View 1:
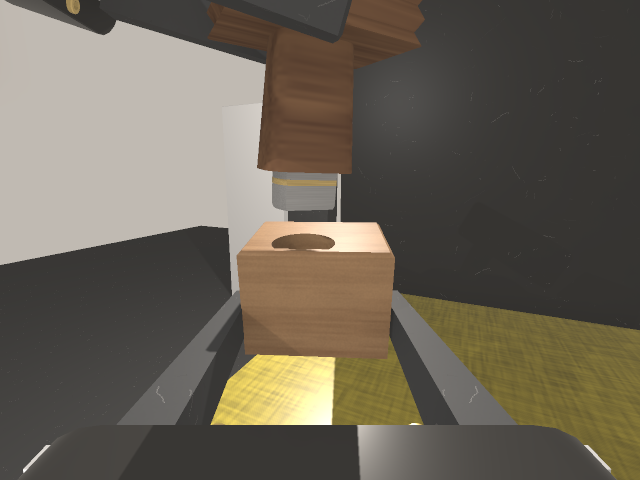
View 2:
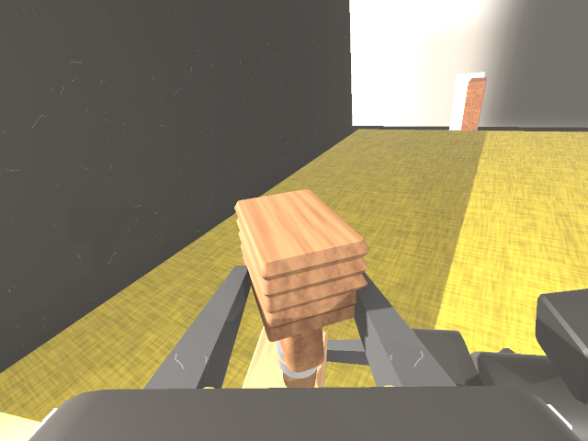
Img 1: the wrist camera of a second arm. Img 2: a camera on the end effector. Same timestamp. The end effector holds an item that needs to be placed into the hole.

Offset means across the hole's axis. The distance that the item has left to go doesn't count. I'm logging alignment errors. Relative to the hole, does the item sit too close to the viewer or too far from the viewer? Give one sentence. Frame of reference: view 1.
It sits too far from the viewer.

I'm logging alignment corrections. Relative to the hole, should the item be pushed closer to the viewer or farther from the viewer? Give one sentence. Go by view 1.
It should be pushed closer to the viewer.

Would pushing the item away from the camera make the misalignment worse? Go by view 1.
Yes

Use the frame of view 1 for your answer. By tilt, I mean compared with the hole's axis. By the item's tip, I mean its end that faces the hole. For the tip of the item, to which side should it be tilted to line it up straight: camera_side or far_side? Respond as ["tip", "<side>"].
["tip", "far_side"]

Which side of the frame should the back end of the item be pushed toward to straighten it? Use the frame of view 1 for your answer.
Left

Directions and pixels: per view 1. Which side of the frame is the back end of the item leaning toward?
Right

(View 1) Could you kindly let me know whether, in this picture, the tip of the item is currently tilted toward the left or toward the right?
The tip is tilted toward the left.
